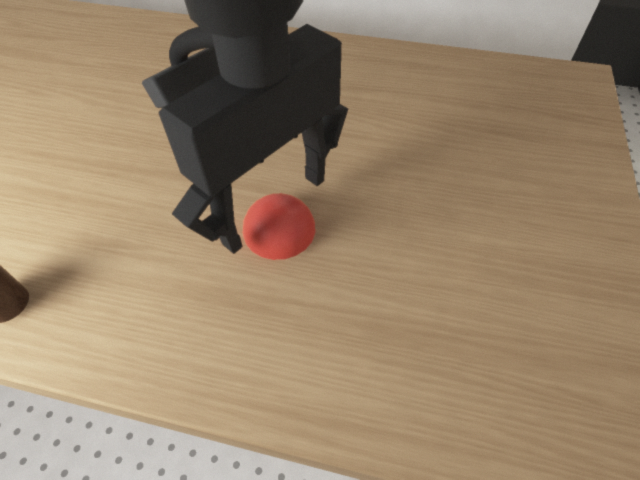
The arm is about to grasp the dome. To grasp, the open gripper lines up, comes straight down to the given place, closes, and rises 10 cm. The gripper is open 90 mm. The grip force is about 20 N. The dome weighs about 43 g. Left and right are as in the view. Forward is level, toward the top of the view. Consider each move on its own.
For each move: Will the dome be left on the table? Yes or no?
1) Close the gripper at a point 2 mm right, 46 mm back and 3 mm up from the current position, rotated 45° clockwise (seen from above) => Yes
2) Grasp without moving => Yes
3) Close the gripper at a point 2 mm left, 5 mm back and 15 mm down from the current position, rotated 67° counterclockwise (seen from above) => No
